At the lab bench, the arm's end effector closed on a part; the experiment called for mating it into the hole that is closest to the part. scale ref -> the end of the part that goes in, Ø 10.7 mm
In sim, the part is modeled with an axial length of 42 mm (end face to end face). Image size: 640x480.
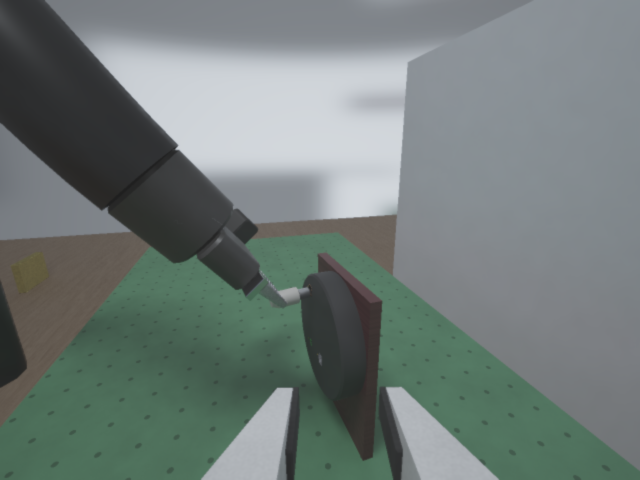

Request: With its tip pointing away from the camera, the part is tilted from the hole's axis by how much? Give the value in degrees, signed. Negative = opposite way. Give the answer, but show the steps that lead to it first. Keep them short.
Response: If it were straight, the part would be seen about 75° from end-on
It's seen about 71° from end-on
Its rear end leans 75 - 71 = 4° closer to the camera, so its tip points farther from the camera
Answer: 4
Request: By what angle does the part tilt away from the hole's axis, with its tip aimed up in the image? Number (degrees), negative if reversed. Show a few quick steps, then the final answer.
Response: Tip at [309, 292]
30 mm back along its center line: [282, 298]
If it were straight, that would be at [281, 296]
The difference has a component of 2.4 px down in the image
At about 1.0 px/mm, that's 2.4 / 1.0 = 2.4 mm
Its rear end leans asin(2.4 / 30) = 5° that way, so its tip points up in the image
Answer: 5
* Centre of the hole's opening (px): [310, 290]
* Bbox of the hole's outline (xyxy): [308, 285, 311, 295]
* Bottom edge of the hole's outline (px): [311, 295]
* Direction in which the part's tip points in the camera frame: [0.91, -0.17, 0.39]
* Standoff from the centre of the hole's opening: 2.0 mm
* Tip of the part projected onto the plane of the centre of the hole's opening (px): [311, 291]
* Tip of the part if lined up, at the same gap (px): [308, 290]
